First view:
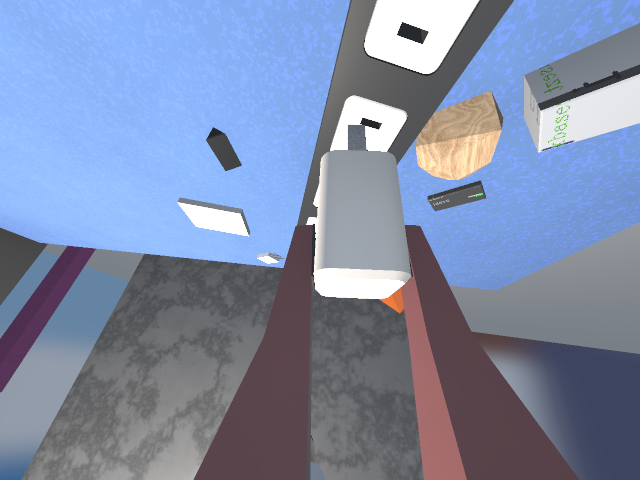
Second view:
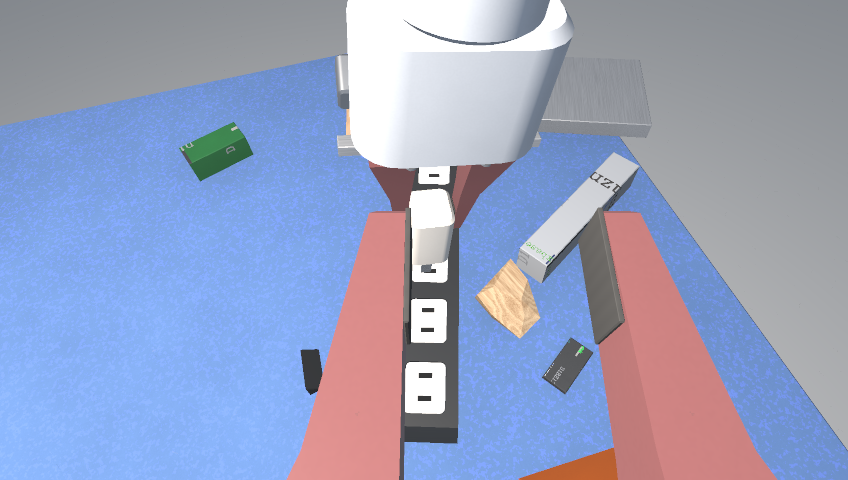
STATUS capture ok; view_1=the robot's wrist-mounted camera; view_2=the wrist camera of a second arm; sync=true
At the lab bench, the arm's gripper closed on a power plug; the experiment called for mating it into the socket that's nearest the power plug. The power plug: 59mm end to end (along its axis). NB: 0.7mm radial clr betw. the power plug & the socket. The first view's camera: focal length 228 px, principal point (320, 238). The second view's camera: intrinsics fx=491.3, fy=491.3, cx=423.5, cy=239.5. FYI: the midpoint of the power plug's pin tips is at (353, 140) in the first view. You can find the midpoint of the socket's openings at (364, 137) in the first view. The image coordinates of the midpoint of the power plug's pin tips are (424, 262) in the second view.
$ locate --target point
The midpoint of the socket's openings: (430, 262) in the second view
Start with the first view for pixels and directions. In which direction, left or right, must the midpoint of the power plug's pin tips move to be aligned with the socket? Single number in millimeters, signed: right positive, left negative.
4

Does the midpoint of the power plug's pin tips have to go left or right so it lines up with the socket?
right

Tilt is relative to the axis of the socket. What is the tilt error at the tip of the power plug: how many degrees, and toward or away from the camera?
2° toward the camera

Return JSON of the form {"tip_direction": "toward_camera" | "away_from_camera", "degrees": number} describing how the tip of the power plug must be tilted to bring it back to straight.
{"tip_direction": "away_from_camera", "degrees": 2}

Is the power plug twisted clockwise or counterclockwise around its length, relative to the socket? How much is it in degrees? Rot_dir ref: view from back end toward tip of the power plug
counterclockwise, 12°

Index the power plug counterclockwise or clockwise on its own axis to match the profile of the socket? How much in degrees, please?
clockwise, 12°

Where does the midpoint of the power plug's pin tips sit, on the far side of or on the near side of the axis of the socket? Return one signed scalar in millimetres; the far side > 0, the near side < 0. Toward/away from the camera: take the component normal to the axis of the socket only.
0
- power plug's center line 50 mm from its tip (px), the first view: (356, 259)
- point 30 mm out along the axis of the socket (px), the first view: (359, 198)
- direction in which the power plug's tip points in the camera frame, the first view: [0.05, -0.90, 0.44]
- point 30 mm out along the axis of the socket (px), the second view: (428, 236)
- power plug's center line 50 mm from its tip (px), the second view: (429, 216)
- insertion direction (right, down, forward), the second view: [0.05, 0.56, 0.83]
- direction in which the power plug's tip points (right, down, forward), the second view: [-0.06, 0.56, 0.83]
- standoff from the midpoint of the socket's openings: 1 mm
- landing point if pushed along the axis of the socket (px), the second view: (424, 264)
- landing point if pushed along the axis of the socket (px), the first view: (354, 137)
